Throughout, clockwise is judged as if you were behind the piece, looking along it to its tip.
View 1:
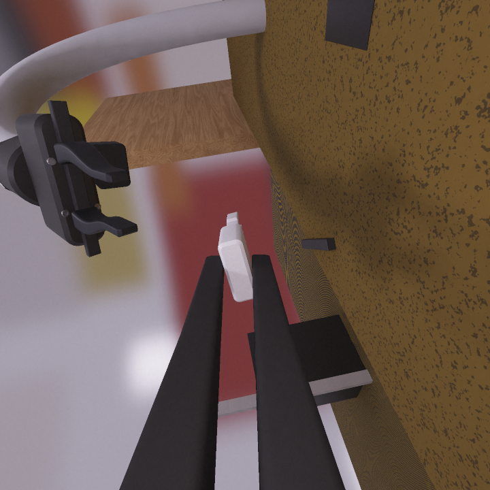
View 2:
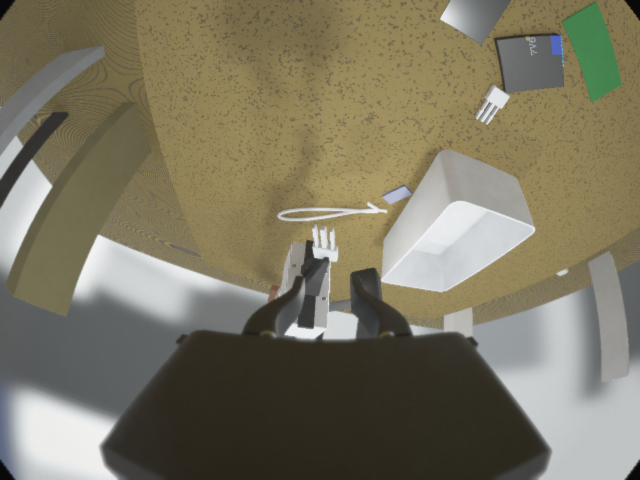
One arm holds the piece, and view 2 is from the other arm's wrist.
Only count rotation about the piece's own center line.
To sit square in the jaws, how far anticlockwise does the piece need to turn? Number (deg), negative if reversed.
-13

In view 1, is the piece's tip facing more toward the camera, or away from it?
away

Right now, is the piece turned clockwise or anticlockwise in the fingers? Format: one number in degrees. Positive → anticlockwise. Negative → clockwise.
13
